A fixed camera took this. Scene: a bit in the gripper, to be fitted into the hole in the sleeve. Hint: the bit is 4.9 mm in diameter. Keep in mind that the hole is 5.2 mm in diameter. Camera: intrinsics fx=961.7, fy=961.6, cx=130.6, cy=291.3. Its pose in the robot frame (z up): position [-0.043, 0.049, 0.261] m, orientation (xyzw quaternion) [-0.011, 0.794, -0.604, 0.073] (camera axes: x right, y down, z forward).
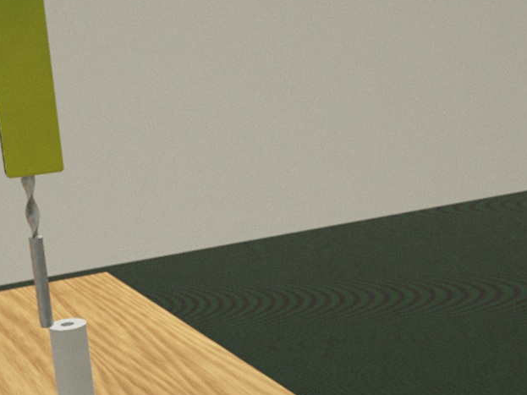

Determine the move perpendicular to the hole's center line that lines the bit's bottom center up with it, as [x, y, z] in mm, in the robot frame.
[-6.2, -5.4, 0.0]

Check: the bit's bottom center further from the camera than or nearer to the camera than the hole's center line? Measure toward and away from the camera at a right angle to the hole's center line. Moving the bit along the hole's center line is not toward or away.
nearer

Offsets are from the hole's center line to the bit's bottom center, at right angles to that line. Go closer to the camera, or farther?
Farther.

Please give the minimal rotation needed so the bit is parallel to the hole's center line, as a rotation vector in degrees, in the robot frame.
[1, 0, 0]

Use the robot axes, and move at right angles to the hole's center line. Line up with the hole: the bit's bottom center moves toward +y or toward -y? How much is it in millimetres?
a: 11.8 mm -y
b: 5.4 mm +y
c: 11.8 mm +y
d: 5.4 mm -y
d

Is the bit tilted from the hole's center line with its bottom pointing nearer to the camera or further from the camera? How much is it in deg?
1.0 degrees further

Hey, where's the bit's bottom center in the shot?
[47, 326]

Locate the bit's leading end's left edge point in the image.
[41, 327]

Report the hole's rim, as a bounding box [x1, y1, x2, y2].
[60, 321, 74, 326]

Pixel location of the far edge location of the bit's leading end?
[47, 324]

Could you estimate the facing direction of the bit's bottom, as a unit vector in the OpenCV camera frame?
[0.10, 0.96, 0.28]

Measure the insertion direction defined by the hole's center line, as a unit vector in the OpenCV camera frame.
[0.10, 0.96, 0.26]

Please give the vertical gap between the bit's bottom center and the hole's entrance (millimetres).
1.2

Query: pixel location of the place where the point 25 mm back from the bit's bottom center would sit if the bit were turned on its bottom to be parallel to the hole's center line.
[38, 258]

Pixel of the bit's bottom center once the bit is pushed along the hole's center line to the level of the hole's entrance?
[47, 329]
